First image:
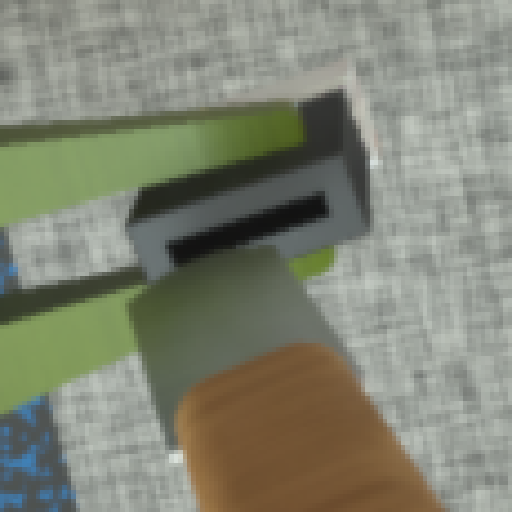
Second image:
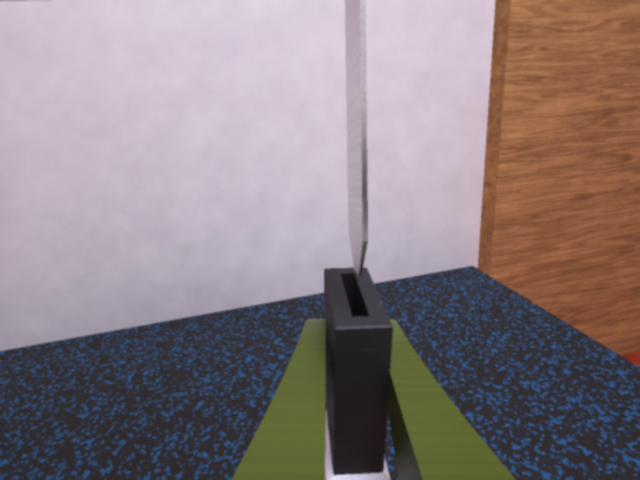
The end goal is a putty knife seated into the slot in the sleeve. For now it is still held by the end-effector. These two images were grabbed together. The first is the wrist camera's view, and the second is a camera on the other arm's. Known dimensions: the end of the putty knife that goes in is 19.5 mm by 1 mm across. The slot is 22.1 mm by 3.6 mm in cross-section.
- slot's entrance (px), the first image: [247, 229]
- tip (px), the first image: [194, 262]
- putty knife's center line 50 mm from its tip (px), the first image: [248, 376]
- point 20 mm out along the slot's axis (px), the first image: [238, 277]
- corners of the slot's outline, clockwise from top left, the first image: [163, 243], [323, 190], [332, 216], [173, 268]
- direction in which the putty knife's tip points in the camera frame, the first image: [-0.19, -0.22, 0.96]
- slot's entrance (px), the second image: [353, 292]
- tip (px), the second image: [357, 272]
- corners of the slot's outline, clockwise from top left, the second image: [340, 273], [354, 273], [369, 316], [352, 316]
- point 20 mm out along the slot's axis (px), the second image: [355, 210]
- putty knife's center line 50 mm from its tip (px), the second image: [354, 22]
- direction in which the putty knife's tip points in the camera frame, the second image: [0.03, 0.99, 0.13]
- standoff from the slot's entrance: 8 mm
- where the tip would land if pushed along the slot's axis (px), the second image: [356, 306]
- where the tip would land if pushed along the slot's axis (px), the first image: [199, 243]
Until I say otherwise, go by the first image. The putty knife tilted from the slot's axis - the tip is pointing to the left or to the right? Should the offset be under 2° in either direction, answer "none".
left
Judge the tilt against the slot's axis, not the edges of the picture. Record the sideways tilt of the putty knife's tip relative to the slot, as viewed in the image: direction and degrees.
Left, 10°
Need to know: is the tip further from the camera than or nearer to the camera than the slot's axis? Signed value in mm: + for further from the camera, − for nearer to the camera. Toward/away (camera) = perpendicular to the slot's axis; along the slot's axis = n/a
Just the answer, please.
3
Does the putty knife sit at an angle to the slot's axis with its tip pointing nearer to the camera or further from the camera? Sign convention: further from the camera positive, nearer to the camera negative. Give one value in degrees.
7
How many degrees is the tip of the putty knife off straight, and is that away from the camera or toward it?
7°, away from the camera
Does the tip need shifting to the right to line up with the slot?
yes
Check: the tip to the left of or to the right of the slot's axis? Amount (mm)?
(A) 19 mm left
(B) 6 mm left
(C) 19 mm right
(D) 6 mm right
B
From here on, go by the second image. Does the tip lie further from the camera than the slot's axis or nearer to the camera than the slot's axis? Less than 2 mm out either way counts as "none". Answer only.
nearer
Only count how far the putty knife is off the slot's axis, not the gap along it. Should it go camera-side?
No.
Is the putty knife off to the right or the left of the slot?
It's off to the right.
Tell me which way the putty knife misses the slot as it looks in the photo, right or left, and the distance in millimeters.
Right, 1 millimeter
